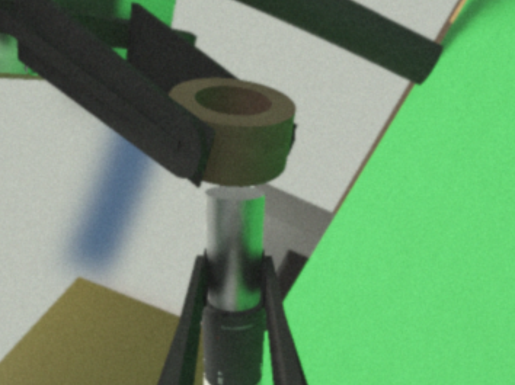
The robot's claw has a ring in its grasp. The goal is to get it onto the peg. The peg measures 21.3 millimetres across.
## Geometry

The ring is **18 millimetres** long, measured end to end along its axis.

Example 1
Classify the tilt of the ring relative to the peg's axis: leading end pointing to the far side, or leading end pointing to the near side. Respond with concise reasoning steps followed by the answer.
If it were straight, the ring would be seen about 81° from end-on
It's seen about 63° from end-on
Its tail end leans 81 - 63 = 18° to the near side, so its leading end points to the far side
So: far side

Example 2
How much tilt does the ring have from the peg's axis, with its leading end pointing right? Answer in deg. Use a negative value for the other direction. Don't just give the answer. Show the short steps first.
Leading end at [230, 157]
10 mm back along its center line: [232, 127]
If it were straight, that would be at [230, 124]
The difference has a component of 1.7 px right
At about 3.13 px/mm, that's 1.7 / 3.13 = 0.5 mm
Its tail end leans asin(0.5 / 10) = 3° that way, so its leading end points left
So: -3

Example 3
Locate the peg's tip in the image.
[235, 192]

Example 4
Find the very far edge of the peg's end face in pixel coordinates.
[235, 185]

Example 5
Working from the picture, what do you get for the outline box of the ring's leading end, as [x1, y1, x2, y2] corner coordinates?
[173, 132, 285, 187]

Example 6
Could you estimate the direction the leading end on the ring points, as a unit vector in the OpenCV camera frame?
[-0.11, 0.69, 0.72]

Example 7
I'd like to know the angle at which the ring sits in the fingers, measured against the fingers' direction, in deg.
82°

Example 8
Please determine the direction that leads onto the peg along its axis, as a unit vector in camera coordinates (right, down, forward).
[-0.04, 0.88, 0.47]

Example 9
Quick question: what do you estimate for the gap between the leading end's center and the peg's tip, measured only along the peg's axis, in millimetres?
12.2 mm

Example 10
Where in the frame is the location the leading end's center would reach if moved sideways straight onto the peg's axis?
[235, 156]

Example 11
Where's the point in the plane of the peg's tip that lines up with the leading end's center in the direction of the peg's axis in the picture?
[230, 193]
